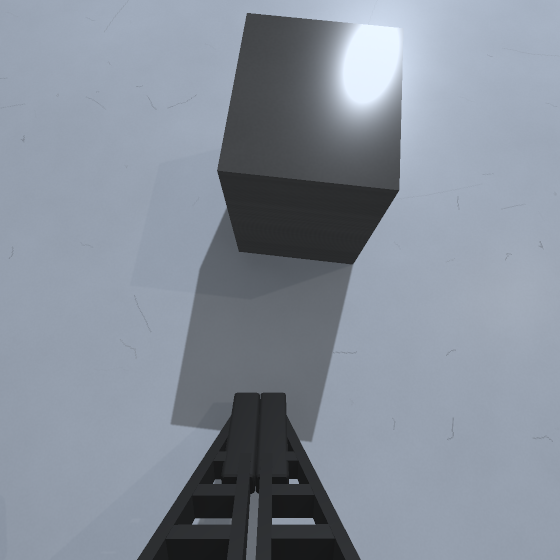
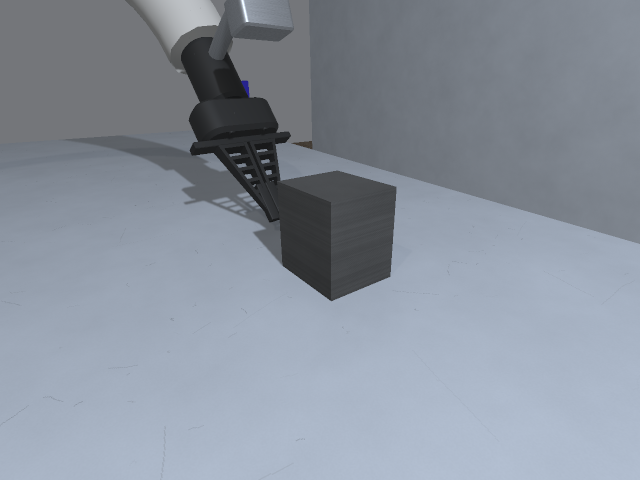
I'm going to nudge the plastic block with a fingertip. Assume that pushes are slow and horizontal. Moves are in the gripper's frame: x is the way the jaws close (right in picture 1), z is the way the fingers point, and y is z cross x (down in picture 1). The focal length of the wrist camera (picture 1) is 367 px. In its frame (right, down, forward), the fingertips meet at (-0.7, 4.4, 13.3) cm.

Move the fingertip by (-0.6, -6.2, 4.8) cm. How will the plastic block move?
It slides, and turns clockwise by about 15° (seen from above).
